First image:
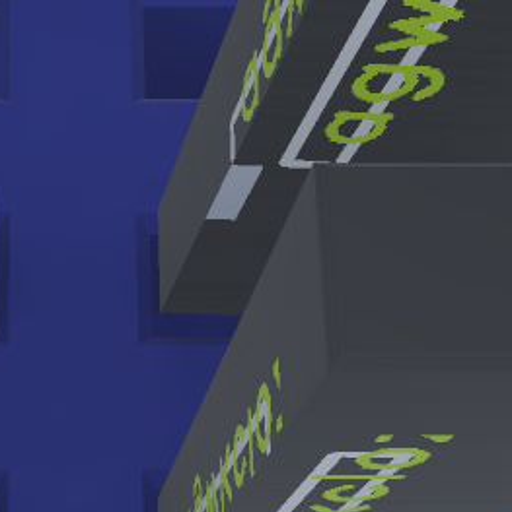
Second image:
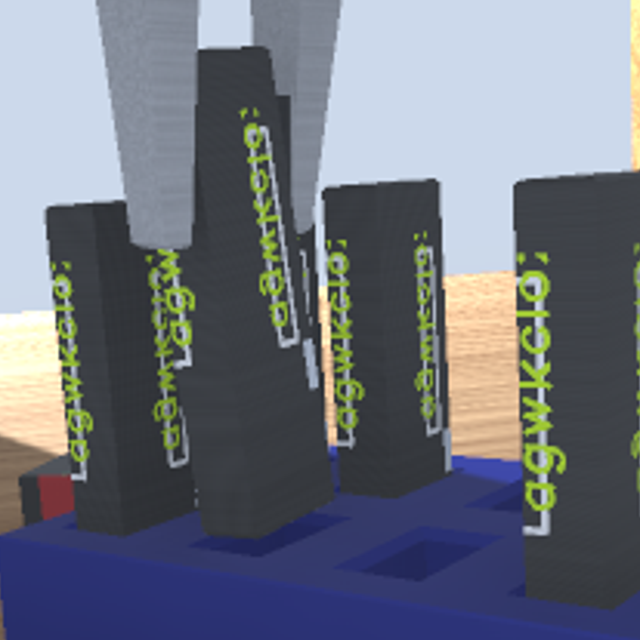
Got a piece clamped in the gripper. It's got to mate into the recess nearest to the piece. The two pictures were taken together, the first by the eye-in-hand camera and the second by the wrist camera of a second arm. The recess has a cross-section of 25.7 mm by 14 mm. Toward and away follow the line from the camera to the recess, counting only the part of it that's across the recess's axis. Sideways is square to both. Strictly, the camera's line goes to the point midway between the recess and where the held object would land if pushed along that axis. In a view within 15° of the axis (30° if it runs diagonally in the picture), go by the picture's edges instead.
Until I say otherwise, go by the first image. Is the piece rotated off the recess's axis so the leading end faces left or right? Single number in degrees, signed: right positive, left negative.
-4
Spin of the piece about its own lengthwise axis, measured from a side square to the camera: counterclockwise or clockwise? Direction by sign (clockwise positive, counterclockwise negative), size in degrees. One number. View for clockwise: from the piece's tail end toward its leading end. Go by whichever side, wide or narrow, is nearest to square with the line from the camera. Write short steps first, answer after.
Across its leading end, its midline runs from [164, 264] to [354, 270]
Square to the camera, that would run from [178, 216] to [342, 318]
So it's rolled about 32° counterclockwise
Final answer: -32
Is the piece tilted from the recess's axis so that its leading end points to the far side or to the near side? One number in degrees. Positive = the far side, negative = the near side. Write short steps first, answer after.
If it were straight, the piece would be seen about 32° from end-on
It's seen about 30° from end-on
Its tail end leans 32 - 30 = 2° to the near side, so its leading end points to the far side
Final answer: 2
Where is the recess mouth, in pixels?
[257, 278]
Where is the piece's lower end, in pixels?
[259, 267]
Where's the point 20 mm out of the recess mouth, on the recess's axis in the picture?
[301, 183]
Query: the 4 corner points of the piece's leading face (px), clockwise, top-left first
[163, 219], [352, 225], [356, 315], [165, 309]
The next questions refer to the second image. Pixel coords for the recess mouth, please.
[270, 531]
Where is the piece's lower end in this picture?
[271, 518]
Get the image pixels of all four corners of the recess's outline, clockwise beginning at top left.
[199, 544], [282, 512], [338, 519], [257, 553]
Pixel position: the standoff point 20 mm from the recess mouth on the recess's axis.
[263, 430]
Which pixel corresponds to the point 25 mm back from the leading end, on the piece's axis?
[251, 392]
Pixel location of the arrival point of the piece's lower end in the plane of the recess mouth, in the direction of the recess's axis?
[272, 531]
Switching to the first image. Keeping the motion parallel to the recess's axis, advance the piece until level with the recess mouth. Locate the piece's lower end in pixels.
[255, 277]
